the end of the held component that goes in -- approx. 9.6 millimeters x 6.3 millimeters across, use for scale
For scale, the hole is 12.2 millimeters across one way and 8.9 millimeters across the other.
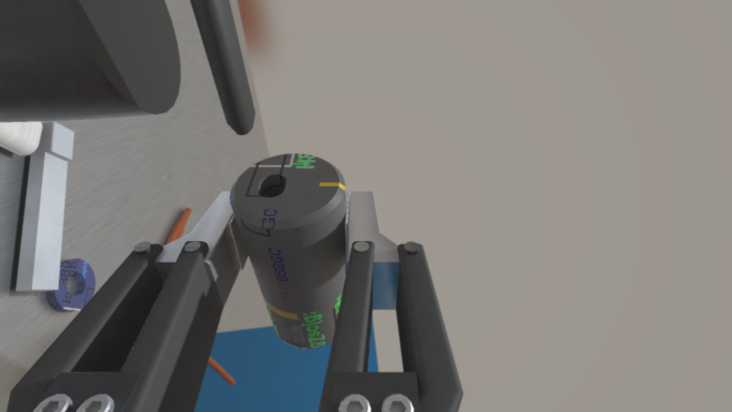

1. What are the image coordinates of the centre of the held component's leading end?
(244, 129)

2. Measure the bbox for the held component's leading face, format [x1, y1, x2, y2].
[236, 124, 252, 135]

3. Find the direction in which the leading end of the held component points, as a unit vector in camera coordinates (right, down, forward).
[0.00, 0.73, 0.68]

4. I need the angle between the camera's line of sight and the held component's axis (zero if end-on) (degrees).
60.5

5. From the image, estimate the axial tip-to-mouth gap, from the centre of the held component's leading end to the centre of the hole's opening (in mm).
24

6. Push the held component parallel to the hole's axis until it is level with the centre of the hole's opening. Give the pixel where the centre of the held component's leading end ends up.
(261, 192)

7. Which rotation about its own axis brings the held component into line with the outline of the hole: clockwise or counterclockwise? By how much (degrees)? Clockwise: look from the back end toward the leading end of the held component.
12.0 deg counterclockwise

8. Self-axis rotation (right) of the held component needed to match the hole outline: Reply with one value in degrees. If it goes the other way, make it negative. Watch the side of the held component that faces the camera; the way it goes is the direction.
12.0

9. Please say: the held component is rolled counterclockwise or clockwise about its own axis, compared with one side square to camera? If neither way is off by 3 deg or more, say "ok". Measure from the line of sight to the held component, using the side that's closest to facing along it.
clockwise

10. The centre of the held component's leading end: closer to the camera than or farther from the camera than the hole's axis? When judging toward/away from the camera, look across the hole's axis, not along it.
closer

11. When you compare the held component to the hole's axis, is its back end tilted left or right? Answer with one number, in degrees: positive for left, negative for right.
0.0

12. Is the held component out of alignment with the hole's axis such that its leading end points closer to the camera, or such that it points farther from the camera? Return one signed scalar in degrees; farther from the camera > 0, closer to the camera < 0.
0.0
